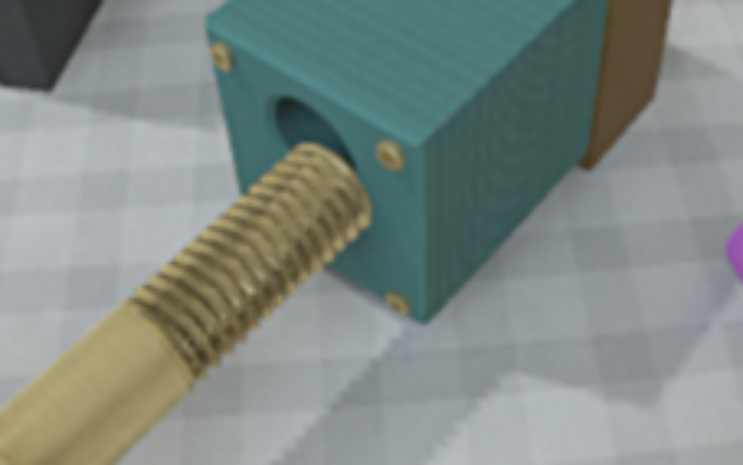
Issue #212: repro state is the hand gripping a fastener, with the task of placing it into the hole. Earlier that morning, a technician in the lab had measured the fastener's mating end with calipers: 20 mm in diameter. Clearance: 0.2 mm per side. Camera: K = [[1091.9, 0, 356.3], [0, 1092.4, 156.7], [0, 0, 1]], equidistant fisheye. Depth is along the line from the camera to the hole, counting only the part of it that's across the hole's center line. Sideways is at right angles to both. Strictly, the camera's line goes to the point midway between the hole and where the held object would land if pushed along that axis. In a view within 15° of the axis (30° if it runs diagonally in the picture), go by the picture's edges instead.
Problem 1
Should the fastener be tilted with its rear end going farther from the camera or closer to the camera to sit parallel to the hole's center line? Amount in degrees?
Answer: 0°

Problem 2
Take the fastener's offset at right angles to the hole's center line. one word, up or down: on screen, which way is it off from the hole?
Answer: down

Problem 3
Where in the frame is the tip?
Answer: (334, 184)

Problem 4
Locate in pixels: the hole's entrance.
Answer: (310, 146)

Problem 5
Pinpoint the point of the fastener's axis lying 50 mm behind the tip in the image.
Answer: (137, 363)

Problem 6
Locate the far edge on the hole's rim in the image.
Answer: (292, 163)

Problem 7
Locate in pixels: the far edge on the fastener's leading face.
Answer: (318, 197)

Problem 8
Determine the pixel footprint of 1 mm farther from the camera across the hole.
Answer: 2.5

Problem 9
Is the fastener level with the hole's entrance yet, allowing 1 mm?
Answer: Yes

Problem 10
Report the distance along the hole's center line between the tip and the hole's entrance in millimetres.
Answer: 0.2 mm

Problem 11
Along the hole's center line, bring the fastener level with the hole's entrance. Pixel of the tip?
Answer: (334, 183)

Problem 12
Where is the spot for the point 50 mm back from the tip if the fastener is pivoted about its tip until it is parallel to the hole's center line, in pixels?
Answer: (137, 363)

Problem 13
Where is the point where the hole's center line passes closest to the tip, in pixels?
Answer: (309, 147)
